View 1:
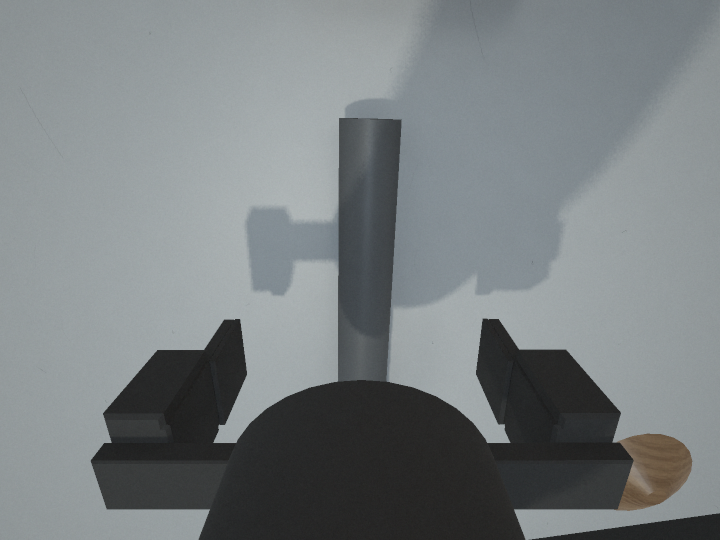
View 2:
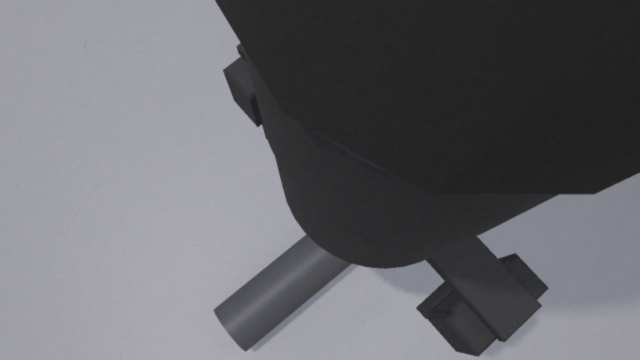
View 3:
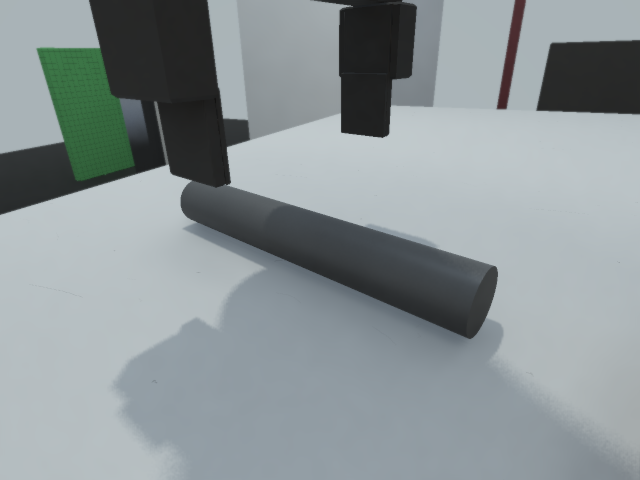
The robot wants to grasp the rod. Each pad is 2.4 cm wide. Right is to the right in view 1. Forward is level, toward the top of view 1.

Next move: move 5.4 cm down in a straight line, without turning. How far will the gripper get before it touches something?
About 4.8 cm
